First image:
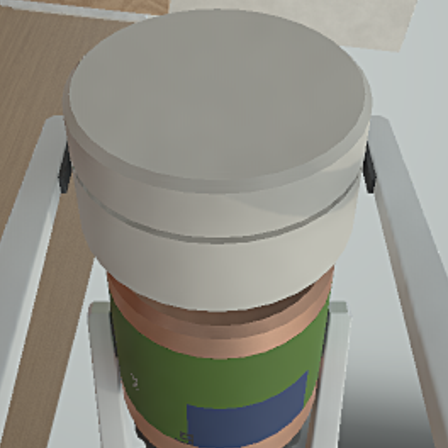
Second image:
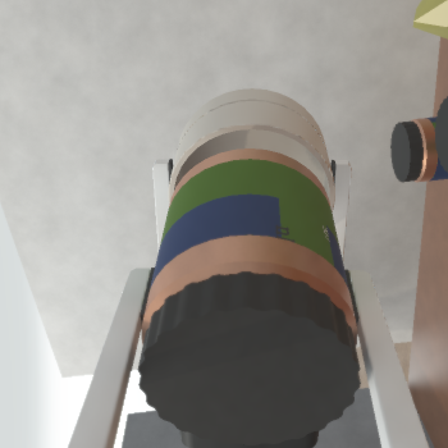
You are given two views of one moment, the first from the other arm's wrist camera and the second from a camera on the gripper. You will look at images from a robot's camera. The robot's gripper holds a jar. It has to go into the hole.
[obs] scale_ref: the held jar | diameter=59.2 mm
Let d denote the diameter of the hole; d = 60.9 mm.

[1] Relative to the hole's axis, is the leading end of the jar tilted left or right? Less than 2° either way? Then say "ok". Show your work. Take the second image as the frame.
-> Leading end at [249, 218]
50 mm back along its center line: [249, 318]
If it were straight, that would be at [248, 318]
The difference has a component of 0.2 px right
At about 3.45 px/mm, that's 0.2 / 3.45 = 0.1 mm
Its back end leans asin(0.1 / 50) = 0° that way
=> ok
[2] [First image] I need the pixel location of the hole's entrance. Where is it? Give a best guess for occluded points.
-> [217, 196]
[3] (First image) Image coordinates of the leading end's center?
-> [219, 231]
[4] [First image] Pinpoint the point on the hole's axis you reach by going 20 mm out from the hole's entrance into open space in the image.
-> [217, 252]
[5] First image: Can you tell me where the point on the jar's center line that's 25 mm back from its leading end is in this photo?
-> [219, 294]
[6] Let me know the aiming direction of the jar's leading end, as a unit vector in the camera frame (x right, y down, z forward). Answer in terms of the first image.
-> [0.00, -0.83, -0.56]
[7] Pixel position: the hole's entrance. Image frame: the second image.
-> [251, 201]
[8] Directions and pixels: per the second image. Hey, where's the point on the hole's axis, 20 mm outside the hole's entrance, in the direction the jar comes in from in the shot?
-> [251, 232]
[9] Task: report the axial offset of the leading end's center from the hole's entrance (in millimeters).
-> 13.7
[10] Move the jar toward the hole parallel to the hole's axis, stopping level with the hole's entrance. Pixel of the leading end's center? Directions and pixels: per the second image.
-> [249, 198]
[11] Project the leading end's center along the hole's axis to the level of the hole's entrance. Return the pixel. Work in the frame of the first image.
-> [220, 192]
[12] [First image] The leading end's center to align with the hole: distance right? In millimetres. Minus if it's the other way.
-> -0.7
